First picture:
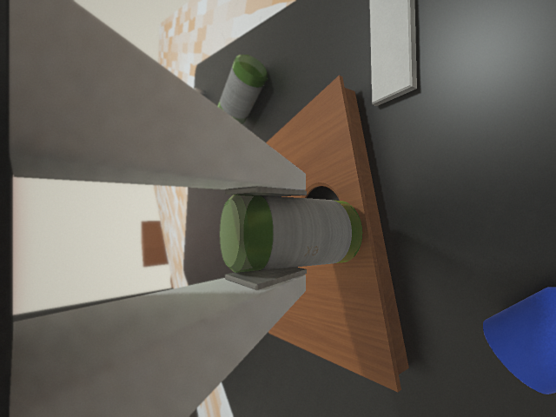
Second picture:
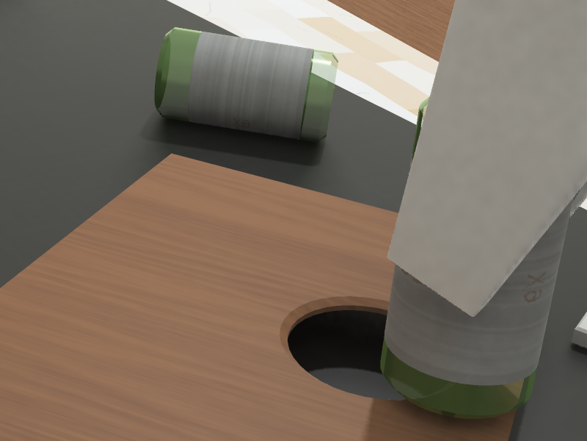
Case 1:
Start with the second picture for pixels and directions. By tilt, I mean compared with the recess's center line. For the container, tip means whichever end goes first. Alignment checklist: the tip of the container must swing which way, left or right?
left
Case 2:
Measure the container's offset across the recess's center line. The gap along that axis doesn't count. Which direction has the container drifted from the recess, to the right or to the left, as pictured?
It has drifted to the right.
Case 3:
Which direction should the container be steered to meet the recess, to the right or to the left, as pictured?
It should be steered to the left.
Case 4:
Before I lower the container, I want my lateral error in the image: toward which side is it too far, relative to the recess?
The right.
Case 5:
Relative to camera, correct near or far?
Far
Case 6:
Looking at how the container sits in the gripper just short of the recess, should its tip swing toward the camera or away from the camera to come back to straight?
Its tip should swing 3.7° away from the camera.
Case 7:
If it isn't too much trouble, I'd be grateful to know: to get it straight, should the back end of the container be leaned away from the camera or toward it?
Toward
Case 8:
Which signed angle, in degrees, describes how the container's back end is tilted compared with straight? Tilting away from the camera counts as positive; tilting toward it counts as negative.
+3.7°
